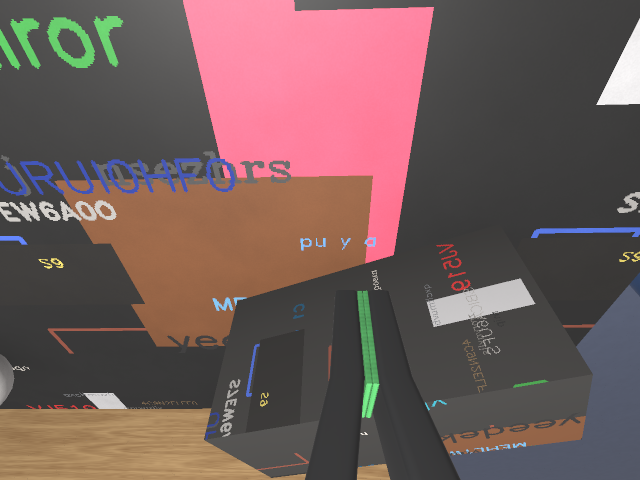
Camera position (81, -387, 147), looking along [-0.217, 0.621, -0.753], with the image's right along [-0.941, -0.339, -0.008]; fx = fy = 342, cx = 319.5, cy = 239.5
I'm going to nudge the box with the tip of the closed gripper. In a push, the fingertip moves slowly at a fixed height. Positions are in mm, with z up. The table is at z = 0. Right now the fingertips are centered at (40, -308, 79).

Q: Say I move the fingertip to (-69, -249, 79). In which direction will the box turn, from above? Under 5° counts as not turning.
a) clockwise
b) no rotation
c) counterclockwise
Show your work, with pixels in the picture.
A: The push goes from (360, 309) to (511, 426).
In the picture, it goes mostly right.
The center of mass is at (379, 358). Projected to the push's height, it's at (388, 425).
The push's line passes above the center of mass.
Pushing right, above the center of mass, turns it clockwise.
Answer: a

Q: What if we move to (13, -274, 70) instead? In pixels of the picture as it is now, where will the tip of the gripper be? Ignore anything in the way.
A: (382, 353)

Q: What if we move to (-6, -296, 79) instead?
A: (459, 355)

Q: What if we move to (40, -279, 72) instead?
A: (327, 338)

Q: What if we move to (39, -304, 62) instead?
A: (354, 277)

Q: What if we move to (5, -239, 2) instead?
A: (355, 285)

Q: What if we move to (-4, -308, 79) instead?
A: (475, 337)
